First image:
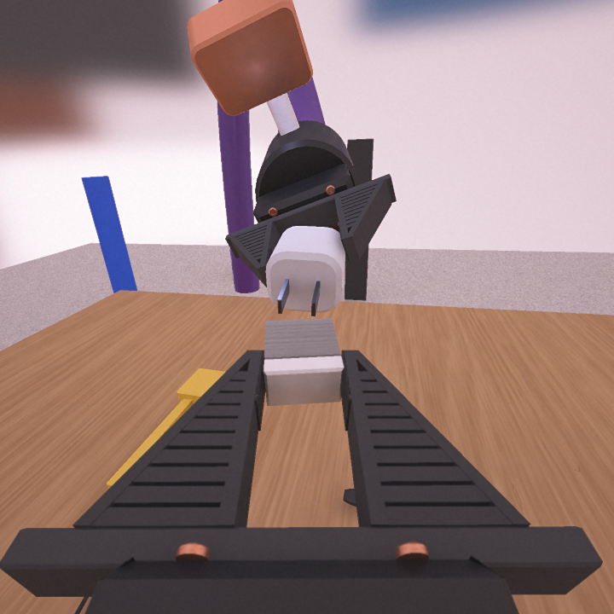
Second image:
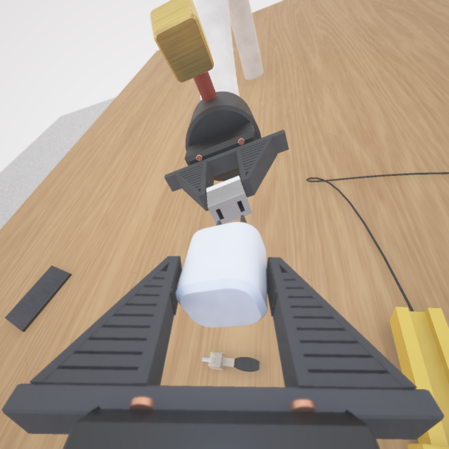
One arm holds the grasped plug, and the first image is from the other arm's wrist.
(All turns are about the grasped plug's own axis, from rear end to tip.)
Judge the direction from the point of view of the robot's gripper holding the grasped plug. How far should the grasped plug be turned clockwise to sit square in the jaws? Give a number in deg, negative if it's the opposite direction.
21.2
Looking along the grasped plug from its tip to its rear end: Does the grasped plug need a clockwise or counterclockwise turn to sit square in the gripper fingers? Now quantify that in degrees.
counterclockwise, 21.2°
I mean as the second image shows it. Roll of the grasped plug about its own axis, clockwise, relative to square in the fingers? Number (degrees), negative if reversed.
-21.2
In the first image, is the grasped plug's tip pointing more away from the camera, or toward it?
toward
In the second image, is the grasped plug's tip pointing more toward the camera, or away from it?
away
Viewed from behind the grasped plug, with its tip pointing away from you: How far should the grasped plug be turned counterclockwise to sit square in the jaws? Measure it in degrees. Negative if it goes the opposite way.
-21.2
